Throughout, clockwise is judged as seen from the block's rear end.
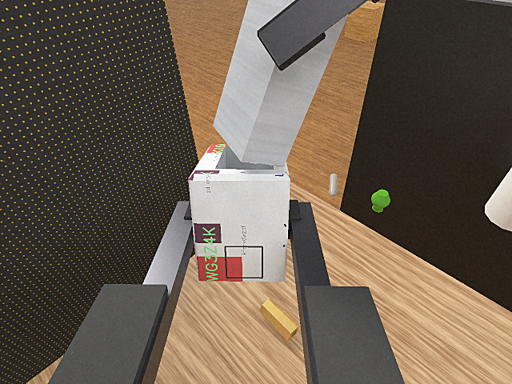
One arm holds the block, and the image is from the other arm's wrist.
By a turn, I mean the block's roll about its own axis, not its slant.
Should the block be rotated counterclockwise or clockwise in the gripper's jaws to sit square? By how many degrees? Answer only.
Clockwise, 31°
